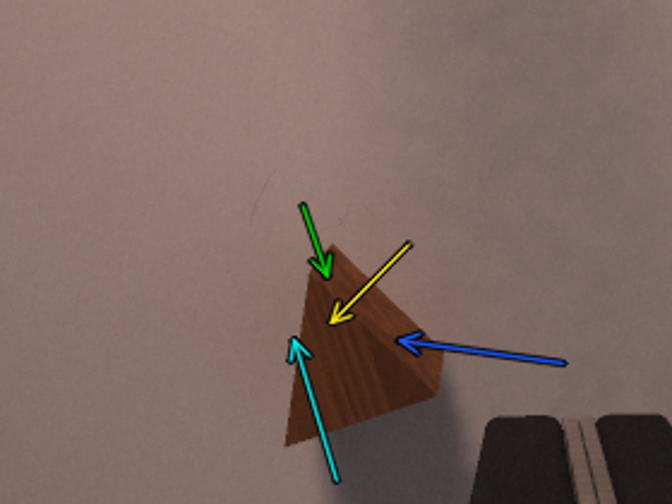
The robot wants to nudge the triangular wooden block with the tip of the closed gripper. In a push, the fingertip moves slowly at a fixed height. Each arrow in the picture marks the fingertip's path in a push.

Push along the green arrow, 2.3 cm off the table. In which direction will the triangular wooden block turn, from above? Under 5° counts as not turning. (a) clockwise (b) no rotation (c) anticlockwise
b
